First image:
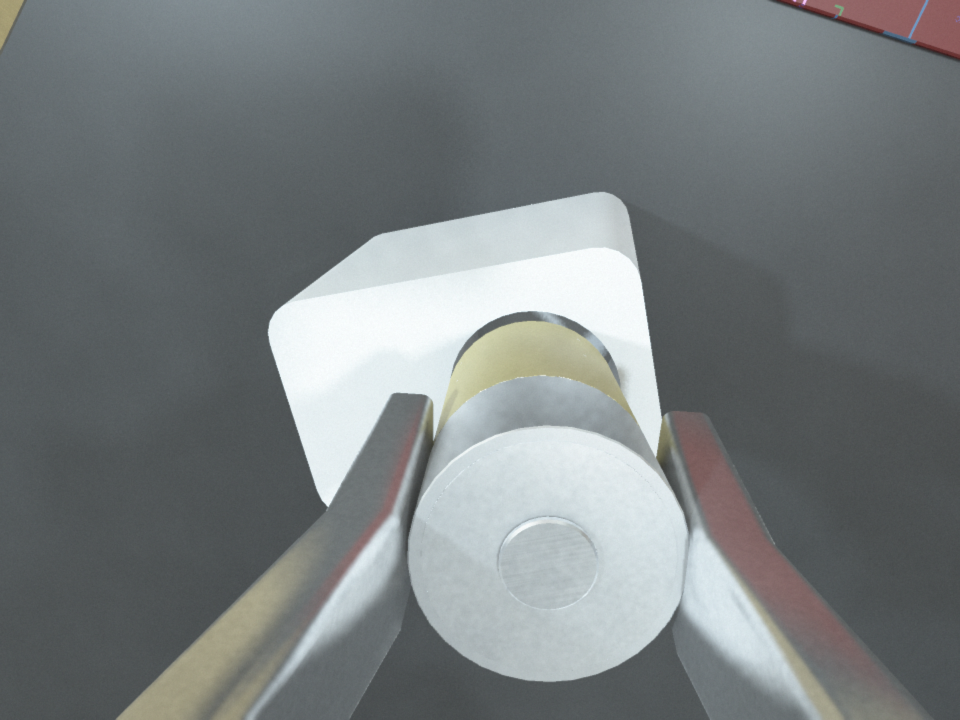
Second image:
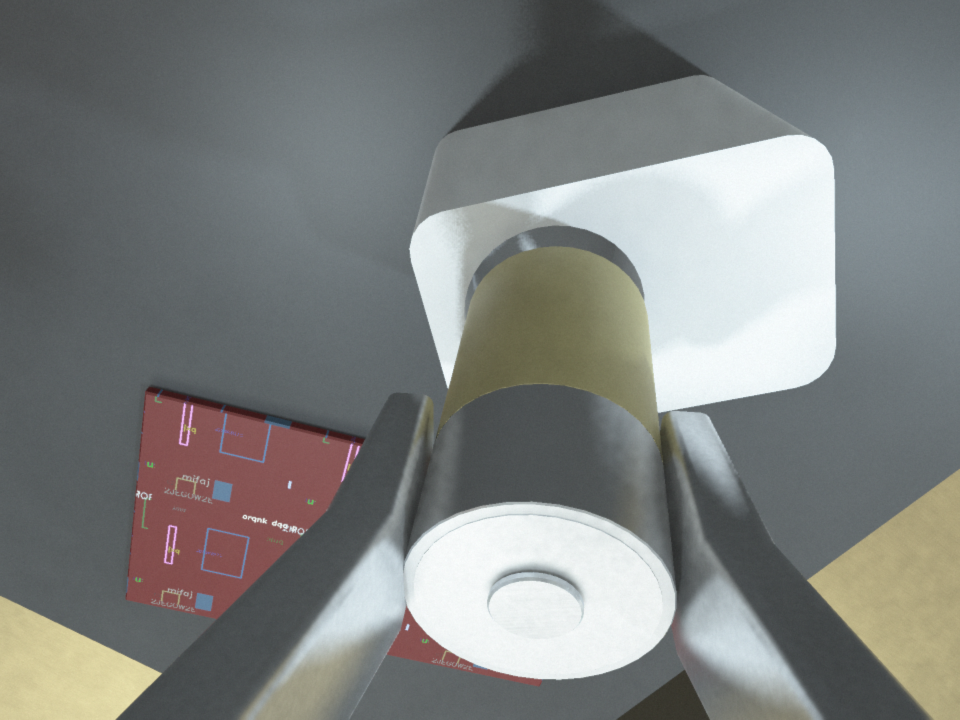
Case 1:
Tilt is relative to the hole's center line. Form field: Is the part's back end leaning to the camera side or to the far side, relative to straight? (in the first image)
The back end leans 8° to the camera side.
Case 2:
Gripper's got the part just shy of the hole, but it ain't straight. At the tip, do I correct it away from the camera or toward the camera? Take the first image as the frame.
Toward
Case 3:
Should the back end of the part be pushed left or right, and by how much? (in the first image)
Left, 5°
